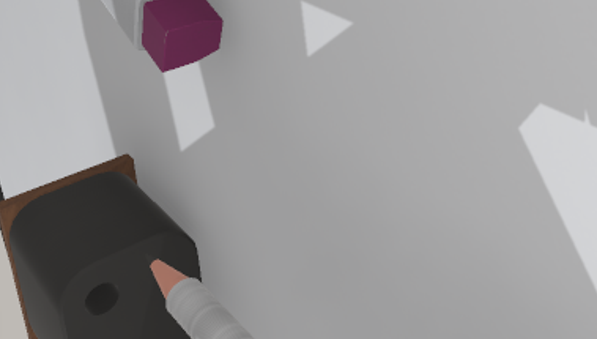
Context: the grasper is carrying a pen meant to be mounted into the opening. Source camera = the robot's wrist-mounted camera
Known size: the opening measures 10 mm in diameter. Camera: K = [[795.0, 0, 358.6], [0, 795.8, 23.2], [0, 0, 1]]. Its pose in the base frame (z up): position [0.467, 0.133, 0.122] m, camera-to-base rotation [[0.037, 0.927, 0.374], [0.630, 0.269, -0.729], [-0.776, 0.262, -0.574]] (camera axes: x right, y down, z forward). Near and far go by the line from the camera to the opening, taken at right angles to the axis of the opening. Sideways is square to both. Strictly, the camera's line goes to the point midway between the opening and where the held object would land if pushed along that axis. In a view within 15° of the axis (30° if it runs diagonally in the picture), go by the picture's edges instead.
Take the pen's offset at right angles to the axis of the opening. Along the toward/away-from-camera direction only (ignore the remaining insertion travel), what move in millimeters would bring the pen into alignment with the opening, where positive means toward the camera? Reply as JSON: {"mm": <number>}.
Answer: {"mm": -36.5}
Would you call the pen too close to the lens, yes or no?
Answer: Yes
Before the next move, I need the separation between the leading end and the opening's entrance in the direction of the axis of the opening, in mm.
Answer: 41.1 mm
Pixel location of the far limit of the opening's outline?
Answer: (110, 309)
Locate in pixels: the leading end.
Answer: (147, 255)
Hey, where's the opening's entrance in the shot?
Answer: (102, 298)
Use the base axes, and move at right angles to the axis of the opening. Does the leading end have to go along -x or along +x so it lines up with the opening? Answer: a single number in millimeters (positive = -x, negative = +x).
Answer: -39.2
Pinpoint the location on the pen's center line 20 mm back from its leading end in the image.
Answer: (189, 301)
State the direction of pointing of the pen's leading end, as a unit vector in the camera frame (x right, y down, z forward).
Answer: [-0.63, -0.27, 0.73]
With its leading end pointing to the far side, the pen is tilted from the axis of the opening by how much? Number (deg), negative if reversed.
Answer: 0
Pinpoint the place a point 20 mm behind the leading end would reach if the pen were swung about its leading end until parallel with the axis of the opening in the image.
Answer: (189, 301)
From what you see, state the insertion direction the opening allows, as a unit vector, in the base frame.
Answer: [0.00, -1.00, 0.00]
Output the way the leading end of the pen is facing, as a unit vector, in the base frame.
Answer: [0.00, -1.00, 0.00]
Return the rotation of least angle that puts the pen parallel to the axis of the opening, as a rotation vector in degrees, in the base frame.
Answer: [0, 0, 0]
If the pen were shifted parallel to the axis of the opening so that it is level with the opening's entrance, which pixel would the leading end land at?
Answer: (79, 180)
